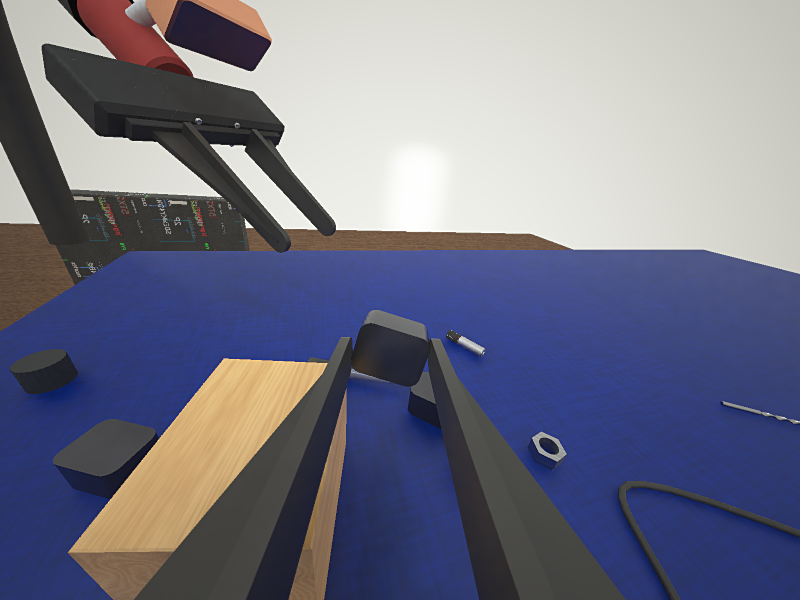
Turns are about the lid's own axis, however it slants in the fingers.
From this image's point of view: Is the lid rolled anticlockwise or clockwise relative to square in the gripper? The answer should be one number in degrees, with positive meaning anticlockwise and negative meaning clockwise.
-16

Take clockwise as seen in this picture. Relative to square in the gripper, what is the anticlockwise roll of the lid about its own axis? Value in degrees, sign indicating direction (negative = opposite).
-16

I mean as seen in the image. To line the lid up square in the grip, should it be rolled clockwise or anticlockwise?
anticlockwise

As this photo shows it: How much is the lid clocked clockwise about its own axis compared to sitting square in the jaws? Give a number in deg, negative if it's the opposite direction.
16
